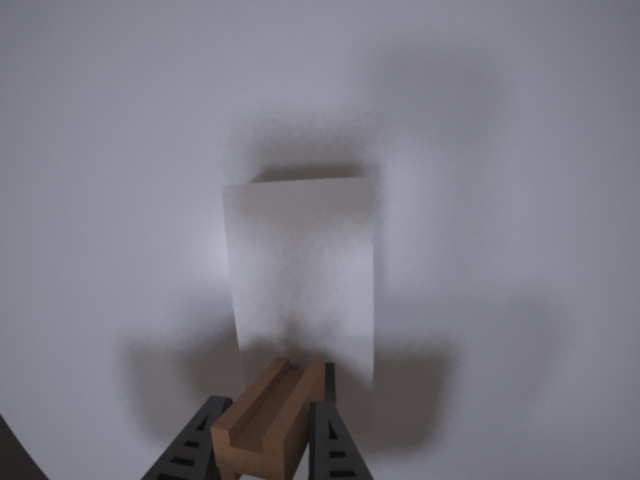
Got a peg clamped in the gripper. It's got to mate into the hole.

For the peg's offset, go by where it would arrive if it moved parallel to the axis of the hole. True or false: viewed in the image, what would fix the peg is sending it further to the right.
True
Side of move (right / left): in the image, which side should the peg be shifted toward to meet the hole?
Right
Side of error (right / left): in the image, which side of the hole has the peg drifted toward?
Left
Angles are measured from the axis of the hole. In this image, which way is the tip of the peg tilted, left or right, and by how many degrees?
Right, 12 degrees
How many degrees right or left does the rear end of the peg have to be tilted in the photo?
12° right.
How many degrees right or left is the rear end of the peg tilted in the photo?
12° left.
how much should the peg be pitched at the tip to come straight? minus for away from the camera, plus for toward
+7°
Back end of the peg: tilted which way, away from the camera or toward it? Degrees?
Toward the camera, 7°
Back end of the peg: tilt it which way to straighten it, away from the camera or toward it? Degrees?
Away from the camera, 7°
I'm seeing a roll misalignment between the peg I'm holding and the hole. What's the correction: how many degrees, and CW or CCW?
3° CCW
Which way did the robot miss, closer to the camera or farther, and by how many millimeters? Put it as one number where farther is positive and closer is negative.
-3.1 mm
